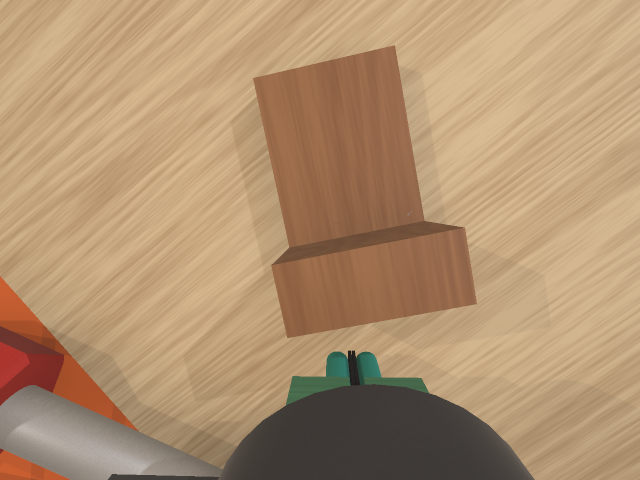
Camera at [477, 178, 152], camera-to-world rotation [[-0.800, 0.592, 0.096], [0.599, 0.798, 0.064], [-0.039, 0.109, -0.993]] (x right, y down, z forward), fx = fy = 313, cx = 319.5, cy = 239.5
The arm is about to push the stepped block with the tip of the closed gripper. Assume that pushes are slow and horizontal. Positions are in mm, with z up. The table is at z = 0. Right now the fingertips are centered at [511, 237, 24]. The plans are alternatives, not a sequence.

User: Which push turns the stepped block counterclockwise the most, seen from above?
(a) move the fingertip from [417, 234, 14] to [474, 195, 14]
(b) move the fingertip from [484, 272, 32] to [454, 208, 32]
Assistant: (b)

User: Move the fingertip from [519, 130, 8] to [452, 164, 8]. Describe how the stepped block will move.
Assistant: It slides, and turns clockwise by about 45° (seen from above).

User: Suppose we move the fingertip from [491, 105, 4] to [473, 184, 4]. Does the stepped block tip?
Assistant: No

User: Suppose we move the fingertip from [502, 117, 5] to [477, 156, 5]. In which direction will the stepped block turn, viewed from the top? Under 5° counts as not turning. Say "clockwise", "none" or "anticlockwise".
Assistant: clockwise

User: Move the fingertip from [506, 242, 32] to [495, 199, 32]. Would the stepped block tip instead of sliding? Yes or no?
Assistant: No

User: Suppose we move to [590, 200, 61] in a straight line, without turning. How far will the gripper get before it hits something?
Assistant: All the way
